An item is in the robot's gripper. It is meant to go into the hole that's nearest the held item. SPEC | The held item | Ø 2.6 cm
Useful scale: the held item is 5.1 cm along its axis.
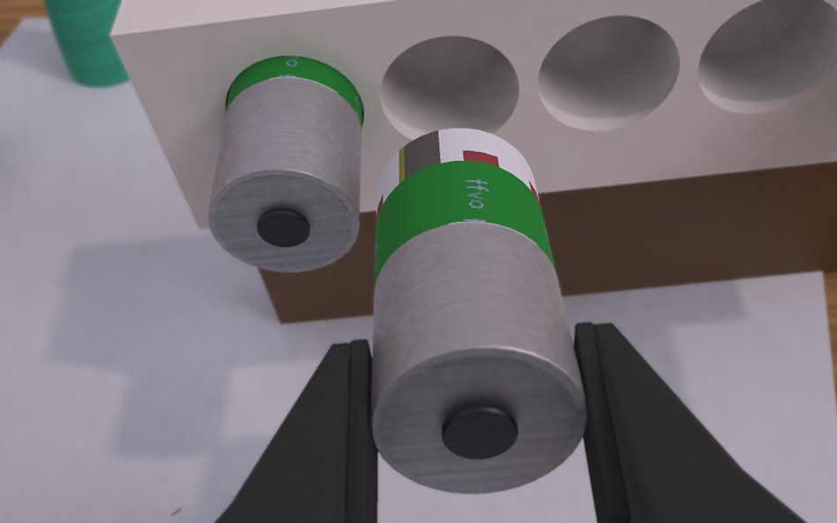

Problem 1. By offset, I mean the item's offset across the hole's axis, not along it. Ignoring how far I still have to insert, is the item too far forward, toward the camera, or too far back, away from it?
It's too far forward.
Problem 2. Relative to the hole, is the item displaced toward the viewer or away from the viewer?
Toward the viewer
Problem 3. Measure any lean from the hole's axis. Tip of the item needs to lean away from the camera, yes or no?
No
